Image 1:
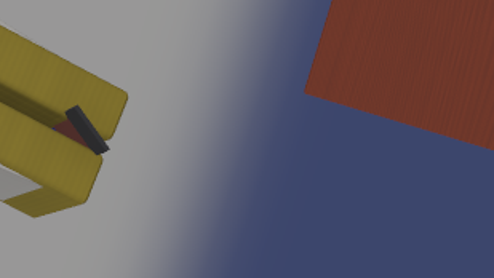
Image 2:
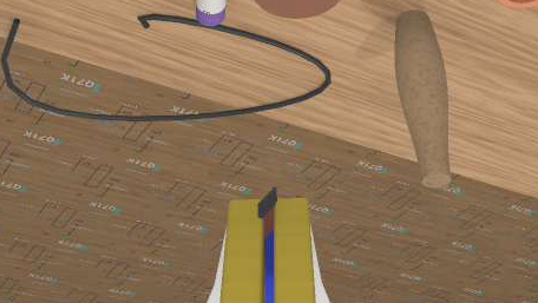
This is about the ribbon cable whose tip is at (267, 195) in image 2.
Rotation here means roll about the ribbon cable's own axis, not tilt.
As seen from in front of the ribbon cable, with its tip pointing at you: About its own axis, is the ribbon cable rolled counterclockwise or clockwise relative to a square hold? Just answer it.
clockwise

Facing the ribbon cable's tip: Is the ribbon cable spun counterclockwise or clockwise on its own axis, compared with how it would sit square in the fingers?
clockwise

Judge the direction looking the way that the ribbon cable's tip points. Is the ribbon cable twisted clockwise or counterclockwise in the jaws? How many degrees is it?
28.3 degrees counterclockwise

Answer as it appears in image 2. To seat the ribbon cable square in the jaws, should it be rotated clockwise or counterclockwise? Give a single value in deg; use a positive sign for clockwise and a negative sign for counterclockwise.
-28.3

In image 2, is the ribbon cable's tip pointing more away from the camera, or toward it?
toward
